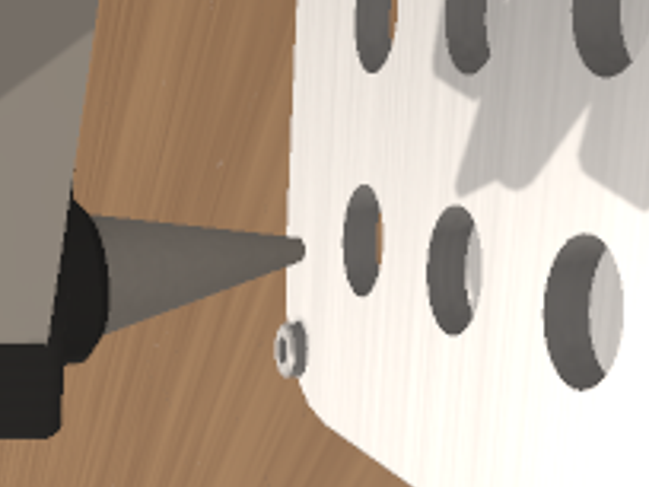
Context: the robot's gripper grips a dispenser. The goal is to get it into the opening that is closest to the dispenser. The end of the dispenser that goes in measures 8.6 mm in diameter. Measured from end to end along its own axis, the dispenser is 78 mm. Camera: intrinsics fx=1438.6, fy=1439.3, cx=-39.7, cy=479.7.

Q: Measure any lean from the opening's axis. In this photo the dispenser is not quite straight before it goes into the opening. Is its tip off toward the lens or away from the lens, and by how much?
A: Away from the lens, 11°

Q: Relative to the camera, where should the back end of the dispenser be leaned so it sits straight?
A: Away from the camera

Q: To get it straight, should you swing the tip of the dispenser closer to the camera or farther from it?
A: closer

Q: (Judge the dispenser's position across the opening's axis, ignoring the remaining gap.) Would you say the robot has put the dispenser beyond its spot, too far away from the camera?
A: Yes

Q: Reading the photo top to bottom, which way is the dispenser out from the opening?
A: Toward the top

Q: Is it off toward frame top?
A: Yes

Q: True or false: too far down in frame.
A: False

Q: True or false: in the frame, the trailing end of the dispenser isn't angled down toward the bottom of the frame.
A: False

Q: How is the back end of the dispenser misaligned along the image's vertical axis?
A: Tilted down

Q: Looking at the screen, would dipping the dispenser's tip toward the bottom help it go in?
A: Yes
